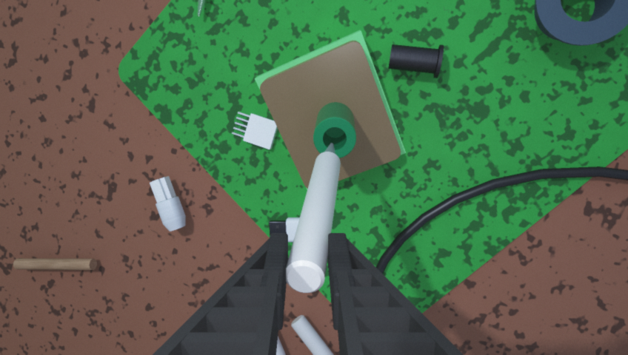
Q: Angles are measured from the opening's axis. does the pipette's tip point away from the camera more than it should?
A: no
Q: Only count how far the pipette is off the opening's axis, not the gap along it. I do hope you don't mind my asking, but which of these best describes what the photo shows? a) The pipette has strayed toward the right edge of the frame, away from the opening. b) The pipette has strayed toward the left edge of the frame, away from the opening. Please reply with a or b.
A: b
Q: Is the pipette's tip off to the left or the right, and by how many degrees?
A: The right, 3°
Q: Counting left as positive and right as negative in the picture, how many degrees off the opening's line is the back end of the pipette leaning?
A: 3°
